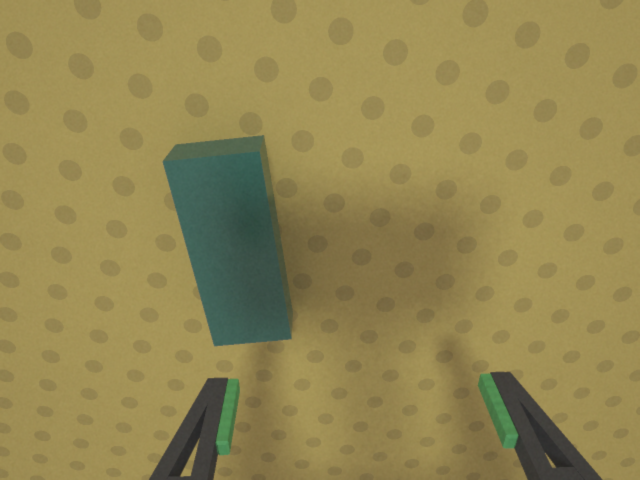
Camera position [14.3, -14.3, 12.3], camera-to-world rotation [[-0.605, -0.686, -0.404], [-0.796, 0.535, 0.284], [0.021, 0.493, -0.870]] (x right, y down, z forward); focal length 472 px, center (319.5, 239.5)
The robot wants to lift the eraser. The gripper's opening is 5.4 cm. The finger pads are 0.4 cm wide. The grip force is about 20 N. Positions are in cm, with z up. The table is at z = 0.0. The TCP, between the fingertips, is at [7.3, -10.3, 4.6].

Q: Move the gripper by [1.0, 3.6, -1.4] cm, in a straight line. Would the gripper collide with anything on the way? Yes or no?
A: No

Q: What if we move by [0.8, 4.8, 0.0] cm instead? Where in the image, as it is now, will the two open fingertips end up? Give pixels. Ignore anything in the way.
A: [72, 452] and [291, 447]
